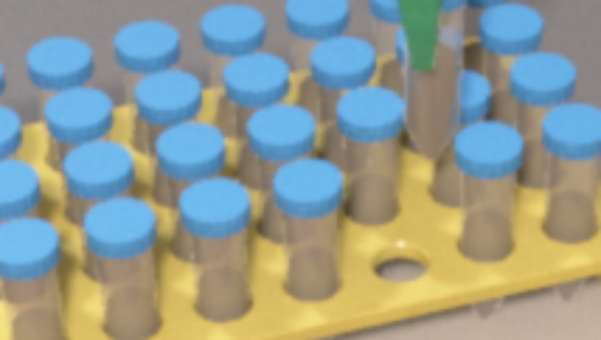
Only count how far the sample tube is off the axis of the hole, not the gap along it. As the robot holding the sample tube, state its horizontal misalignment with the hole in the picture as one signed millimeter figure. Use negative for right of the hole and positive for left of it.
-8 mm
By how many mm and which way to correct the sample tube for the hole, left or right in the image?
8 mm left
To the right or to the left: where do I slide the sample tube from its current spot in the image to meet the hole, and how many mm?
To the left, 8 mm
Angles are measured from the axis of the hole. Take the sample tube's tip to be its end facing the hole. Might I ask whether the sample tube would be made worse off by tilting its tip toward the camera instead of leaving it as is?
No
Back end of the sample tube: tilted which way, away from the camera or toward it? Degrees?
Toward the camera, 7°
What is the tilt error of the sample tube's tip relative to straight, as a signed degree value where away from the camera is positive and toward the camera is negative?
+7°
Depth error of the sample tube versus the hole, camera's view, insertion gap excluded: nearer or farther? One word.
farther
